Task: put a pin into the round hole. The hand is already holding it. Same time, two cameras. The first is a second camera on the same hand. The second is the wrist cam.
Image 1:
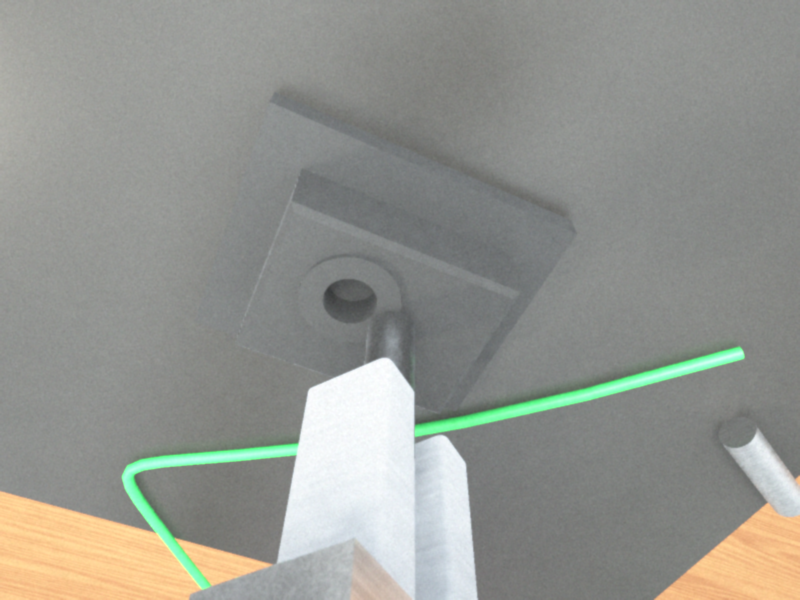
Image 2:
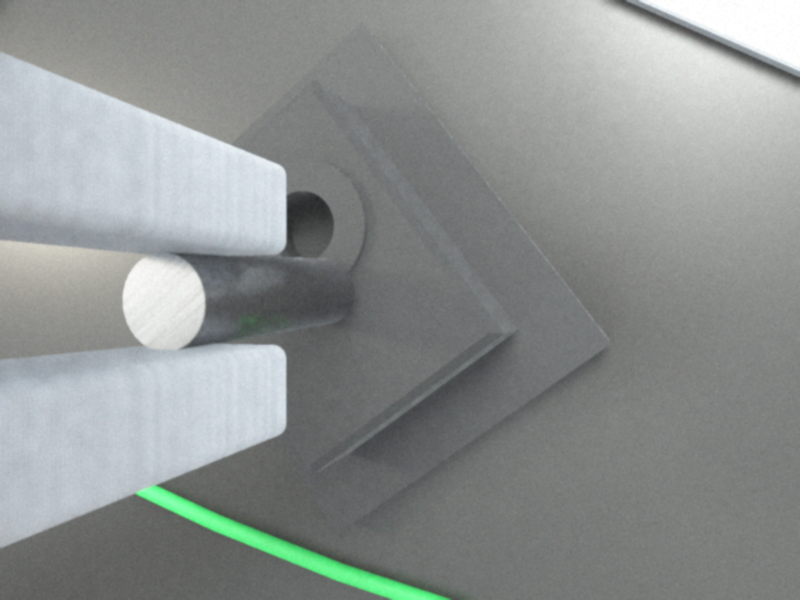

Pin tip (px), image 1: (391, 329)
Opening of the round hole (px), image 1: (349, 301)
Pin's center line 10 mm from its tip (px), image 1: (390, 357)
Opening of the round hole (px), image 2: (300, 226)
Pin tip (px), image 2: (324, 291)
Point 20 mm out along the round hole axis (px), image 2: (242, 213)
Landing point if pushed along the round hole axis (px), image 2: (325, 291)
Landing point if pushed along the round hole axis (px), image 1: (391, 328)

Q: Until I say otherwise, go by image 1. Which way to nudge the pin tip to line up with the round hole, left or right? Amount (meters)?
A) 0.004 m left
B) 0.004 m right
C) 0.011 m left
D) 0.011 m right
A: C

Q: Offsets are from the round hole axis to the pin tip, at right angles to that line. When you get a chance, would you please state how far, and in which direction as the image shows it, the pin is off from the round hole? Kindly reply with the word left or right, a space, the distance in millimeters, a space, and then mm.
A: right 11 mm

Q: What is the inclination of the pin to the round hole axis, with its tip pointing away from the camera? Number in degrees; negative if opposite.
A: -3

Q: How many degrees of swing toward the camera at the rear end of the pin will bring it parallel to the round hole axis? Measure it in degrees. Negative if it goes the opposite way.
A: 3

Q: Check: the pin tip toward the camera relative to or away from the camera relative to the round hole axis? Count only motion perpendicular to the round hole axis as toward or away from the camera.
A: Away

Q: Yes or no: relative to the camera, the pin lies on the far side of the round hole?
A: Yes
